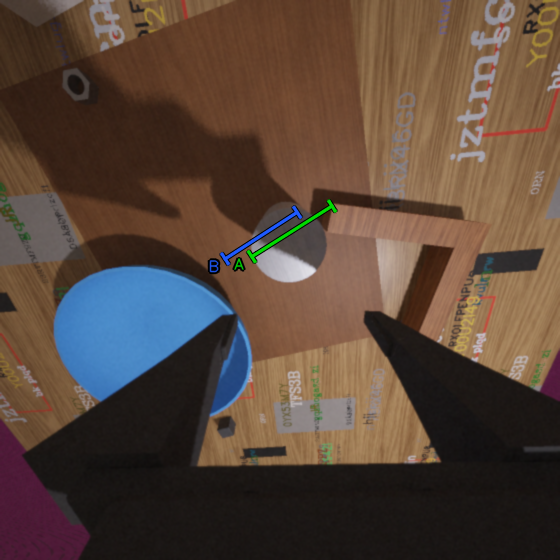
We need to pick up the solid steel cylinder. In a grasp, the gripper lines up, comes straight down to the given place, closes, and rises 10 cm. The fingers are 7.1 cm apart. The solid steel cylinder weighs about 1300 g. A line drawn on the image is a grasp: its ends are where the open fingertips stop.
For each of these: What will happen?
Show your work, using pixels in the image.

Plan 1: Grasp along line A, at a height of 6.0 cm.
Open fingertips: [251, 256] and [332, 206]
Way in: clear.
The fingers overlap it by 2.4 cm from their tips.
Width at the pads: 4.9 cm
Once gripped, the pads press on it about 5° from head-on.
Weight: about 1300 g
Center of mass: [287, 235], 0.4 cm horizontally from the middle of where it's gripped
The pads can hold that.
Answer: It's held firmly, and lifts cleanly.
